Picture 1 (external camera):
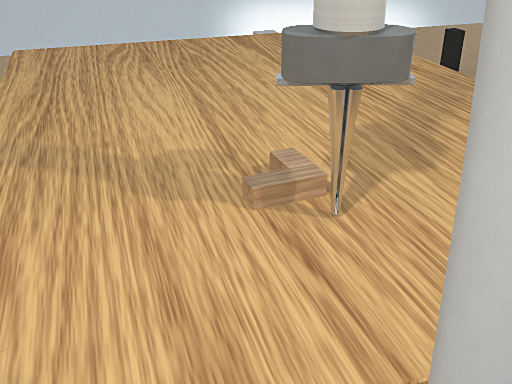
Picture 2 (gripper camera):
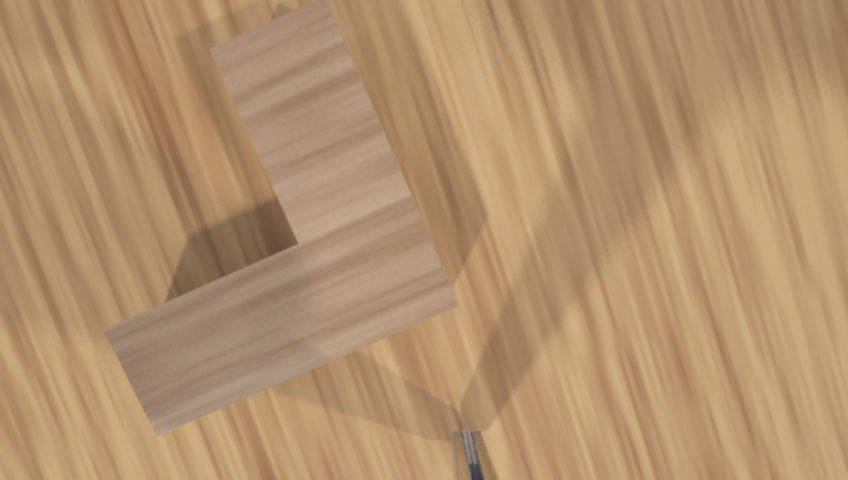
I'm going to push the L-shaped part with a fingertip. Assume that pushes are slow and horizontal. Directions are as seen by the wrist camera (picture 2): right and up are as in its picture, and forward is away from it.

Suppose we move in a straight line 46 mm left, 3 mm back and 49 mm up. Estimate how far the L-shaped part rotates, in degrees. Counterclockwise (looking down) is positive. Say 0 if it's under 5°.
-16
